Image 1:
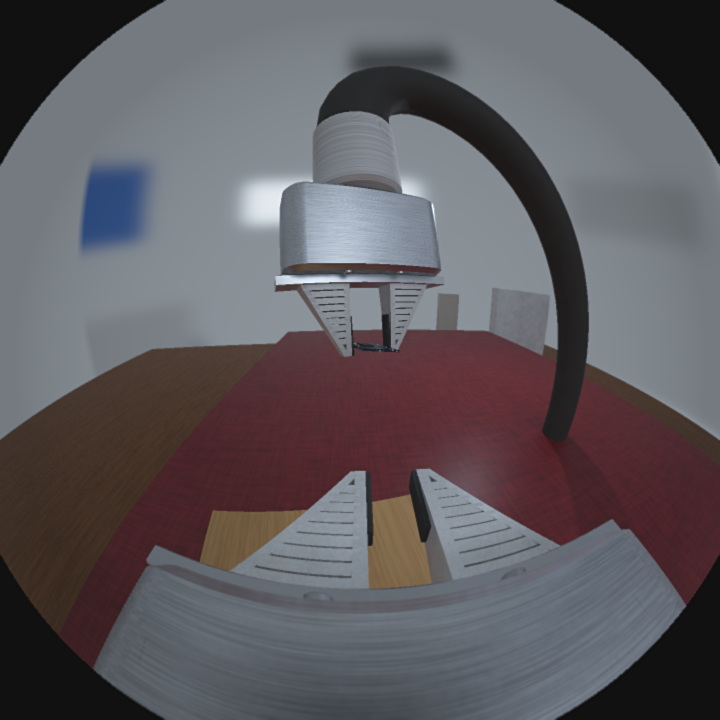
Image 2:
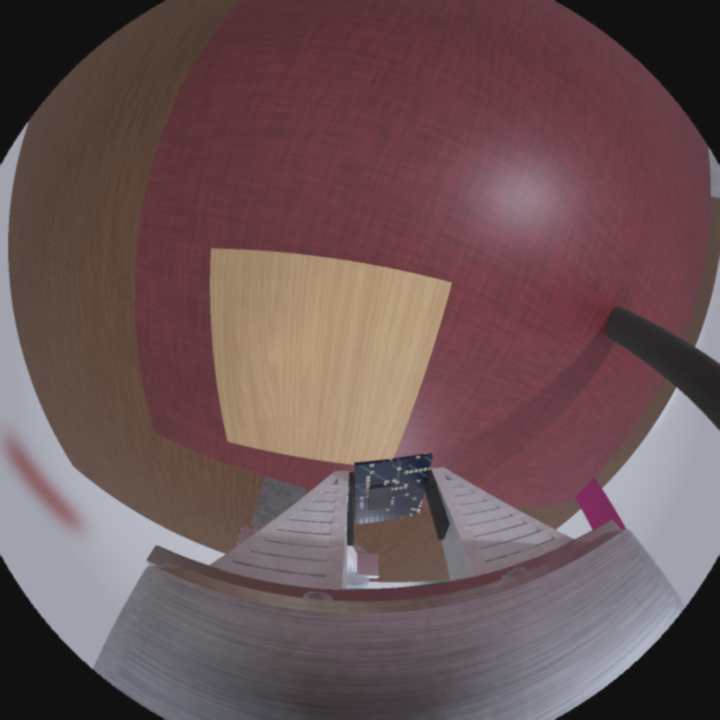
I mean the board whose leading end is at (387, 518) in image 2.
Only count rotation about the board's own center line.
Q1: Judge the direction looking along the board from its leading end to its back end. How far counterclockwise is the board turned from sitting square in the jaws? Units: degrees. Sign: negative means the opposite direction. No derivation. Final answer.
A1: -8

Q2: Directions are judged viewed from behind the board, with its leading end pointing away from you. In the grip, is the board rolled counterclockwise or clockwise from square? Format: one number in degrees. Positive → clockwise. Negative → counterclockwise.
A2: -8

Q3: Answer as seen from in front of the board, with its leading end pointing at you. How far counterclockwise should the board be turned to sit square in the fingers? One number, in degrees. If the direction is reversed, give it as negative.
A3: 8

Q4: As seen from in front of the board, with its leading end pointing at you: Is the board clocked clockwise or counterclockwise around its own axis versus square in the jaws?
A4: clockwise
